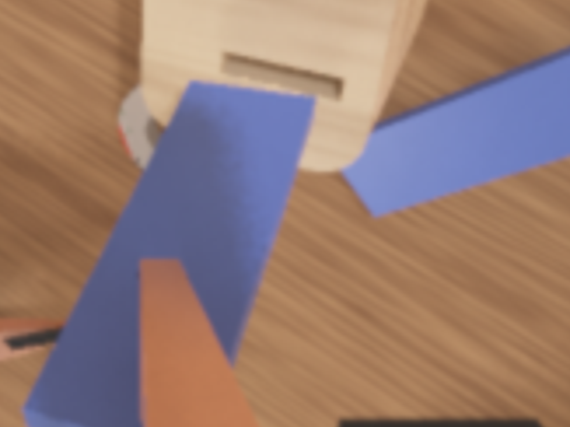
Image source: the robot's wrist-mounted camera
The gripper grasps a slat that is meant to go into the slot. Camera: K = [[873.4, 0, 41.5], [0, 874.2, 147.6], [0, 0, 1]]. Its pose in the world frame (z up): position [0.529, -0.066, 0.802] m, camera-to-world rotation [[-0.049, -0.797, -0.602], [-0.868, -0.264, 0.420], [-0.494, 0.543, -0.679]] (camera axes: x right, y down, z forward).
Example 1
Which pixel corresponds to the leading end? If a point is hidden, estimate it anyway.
(251, 97)
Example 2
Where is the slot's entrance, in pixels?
(279, 76)
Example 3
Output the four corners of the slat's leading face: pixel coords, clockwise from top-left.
(190, 79), (316, 96), (314, 116), (191, 98)
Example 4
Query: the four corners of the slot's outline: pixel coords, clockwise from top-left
(221, 51), (344, 79), (340, 102), (219, 73)
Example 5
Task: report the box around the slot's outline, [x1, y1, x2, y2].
[219, 51, 344, 102]
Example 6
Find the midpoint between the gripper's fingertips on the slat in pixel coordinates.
(155, 301)
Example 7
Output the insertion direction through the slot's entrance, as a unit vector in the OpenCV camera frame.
[0.49, -0.54, 0.68]
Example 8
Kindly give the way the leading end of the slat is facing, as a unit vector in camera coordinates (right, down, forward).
[0.40, -0.62, 0.67]
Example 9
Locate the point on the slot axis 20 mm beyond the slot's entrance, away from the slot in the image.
(246, 129)
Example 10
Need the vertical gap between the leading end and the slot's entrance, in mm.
9.2
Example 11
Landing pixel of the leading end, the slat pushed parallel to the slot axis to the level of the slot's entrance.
(266, 74)
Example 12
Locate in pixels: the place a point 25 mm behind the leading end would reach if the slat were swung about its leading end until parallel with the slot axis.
(204, 170)
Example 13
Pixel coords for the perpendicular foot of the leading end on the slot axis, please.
(265, 99)
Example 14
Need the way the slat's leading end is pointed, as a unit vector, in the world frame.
[0.07, 0.10, -0.99]
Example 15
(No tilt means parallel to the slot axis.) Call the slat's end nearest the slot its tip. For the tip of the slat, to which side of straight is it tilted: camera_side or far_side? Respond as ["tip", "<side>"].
["tip", "camera_side"]
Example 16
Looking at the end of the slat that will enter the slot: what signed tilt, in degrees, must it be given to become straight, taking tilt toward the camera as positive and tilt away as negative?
-1.6°
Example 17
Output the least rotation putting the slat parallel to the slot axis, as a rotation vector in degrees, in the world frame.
[-5, 4, 0]
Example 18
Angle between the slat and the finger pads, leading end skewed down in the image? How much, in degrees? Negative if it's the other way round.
-13.2
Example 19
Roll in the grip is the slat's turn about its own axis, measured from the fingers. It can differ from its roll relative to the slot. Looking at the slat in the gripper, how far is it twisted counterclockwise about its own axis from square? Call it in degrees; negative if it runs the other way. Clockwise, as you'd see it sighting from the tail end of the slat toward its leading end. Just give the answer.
2.4
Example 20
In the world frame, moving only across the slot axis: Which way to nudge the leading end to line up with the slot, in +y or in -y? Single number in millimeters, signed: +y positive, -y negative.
-2.7
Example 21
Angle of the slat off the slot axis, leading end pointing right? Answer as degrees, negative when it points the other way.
-6.5
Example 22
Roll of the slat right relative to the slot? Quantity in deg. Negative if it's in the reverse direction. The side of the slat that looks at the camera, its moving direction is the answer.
-3.4
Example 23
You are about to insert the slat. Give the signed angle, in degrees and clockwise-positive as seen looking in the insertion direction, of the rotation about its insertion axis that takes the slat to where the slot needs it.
+3.4°
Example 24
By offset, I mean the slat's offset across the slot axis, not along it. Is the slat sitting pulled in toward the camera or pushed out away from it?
Pushed out away from the camera, 1.3 mm.
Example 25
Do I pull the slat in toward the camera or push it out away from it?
Pull it in toward the camera, 1.3 mm.
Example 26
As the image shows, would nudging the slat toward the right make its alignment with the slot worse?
No
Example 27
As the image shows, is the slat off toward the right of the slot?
No
